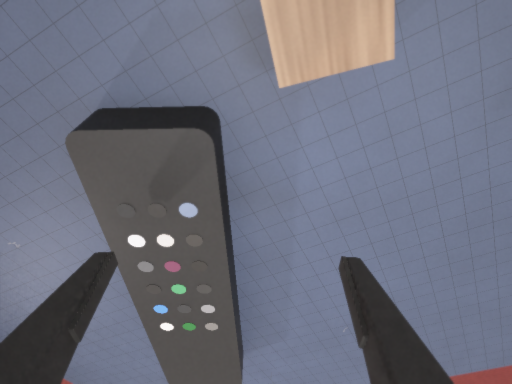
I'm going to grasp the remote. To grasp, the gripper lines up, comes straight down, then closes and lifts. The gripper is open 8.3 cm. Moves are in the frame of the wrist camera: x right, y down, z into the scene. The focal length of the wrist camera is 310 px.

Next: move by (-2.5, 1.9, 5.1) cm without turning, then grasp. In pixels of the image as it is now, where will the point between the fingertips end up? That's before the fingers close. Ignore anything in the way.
(190, 274)

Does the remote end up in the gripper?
Yes.

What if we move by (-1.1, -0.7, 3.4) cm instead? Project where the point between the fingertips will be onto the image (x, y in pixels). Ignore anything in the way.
(211, 228)

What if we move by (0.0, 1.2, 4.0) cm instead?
(235, 266)

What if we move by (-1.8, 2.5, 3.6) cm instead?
(197, 294)
